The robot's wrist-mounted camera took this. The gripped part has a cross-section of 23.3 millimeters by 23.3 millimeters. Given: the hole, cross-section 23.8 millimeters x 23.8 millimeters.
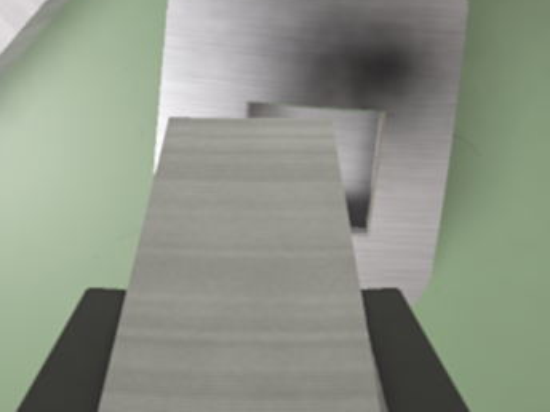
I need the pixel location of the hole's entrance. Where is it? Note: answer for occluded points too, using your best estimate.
[309, 171]
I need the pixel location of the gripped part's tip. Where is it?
[249, 185]
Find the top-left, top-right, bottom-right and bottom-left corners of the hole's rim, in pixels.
[249, 103], [382, 113], [366, 234], [237, 224]
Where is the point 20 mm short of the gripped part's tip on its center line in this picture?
[247, 266]
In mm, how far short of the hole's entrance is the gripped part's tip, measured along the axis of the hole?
24.8 mm
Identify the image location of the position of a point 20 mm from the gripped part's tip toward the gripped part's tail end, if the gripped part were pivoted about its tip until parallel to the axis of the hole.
[242, 237]
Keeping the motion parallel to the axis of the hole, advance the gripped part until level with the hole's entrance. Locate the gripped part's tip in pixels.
[255, 139]
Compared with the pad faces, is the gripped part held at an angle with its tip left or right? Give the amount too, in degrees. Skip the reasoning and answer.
1 degree right
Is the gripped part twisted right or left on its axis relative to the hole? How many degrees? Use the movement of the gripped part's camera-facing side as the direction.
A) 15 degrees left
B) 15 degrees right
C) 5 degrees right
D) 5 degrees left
D
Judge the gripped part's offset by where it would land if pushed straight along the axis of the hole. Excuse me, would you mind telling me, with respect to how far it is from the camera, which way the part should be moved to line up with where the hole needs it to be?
Farther from the camera
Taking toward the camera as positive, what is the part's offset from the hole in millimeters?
6.2 mm
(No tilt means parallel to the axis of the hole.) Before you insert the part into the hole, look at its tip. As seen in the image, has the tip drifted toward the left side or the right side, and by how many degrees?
The left side, 2 degrees
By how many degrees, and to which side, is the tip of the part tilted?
2° to the left
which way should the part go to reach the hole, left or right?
right
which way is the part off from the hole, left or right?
left
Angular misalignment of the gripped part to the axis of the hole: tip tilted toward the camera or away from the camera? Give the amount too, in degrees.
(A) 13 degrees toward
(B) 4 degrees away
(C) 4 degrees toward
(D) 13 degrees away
A
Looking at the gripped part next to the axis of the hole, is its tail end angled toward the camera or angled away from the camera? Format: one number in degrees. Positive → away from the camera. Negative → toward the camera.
13
